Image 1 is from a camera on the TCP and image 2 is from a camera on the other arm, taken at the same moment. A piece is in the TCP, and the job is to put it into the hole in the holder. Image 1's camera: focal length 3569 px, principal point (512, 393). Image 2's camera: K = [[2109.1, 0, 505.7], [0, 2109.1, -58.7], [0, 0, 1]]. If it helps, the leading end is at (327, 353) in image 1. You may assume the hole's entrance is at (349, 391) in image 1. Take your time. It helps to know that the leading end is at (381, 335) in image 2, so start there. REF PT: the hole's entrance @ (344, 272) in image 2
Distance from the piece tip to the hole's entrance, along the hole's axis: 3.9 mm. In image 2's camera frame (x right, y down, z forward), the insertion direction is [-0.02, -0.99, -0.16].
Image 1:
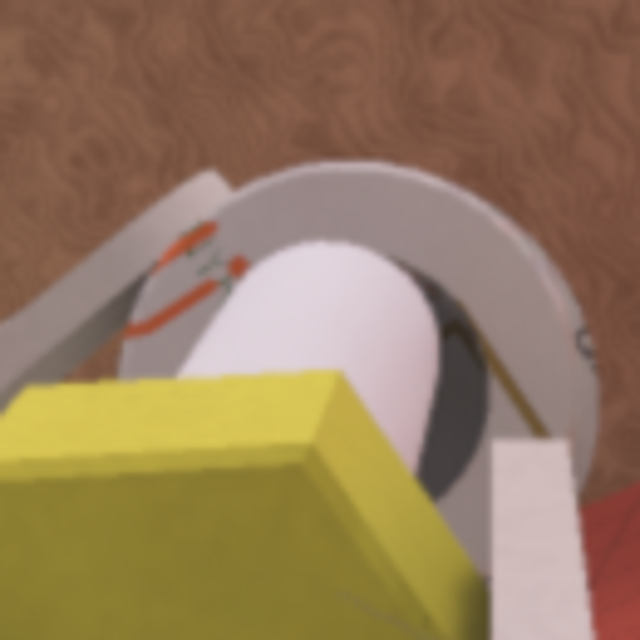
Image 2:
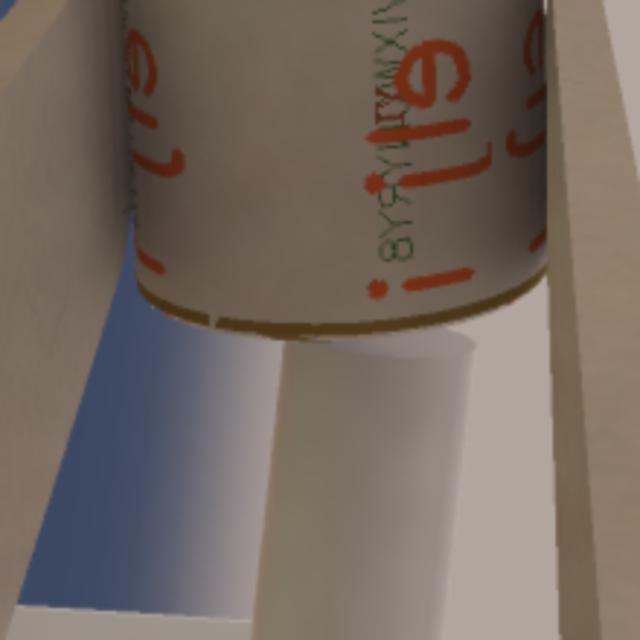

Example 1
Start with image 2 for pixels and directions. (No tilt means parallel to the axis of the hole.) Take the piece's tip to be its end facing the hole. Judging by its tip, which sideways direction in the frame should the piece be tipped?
Left
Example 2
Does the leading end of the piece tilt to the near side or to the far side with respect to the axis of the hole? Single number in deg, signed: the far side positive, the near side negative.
8
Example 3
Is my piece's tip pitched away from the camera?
Yes.
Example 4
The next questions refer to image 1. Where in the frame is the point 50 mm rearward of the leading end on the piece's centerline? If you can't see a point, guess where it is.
(230, 582)
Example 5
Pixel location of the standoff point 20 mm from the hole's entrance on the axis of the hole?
(331, 378)
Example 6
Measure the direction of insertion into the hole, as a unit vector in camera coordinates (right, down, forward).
[-0.01, 0.03, 1.00]
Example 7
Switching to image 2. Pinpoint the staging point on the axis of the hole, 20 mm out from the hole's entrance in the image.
(356, 607)
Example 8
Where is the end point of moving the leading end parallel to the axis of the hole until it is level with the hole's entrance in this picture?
(379, 269)
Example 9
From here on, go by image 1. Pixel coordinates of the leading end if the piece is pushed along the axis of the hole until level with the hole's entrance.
(330, 356)
